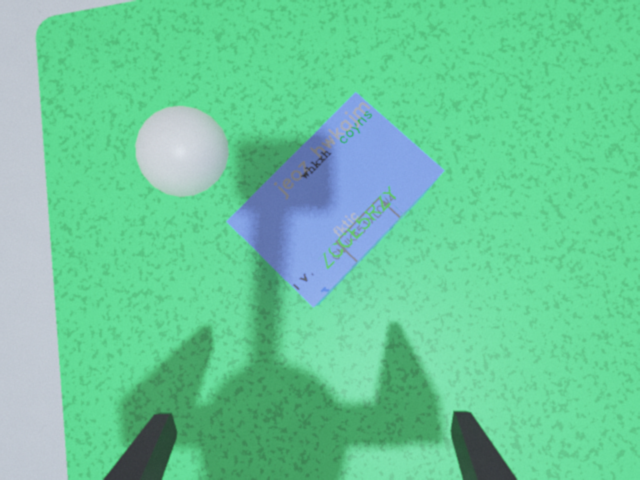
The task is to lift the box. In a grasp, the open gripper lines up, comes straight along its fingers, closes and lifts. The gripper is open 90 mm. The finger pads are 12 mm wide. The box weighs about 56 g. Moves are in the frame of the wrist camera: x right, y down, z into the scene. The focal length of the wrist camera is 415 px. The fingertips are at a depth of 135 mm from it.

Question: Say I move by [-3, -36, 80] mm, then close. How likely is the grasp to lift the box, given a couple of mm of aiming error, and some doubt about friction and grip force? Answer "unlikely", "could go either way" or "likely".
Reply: unlikely

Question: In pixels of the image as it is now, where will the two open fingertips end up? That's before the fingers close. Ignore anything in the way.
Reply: [222, 287] and [395, 283]

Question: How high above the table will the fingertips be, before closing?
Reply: 14 mm

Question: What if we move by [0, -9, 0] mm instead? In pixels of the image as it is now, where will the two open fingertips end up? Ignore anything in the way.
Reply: [174, 393] and [451, 391]

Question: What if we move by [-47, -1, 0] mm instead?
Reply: [32, 420] and [305, 418]

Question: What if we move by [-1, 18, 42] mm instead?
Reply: [207, 422] and [418, 420]

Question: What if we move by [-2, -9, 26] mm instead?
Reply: [193, 370] and [424, 367]
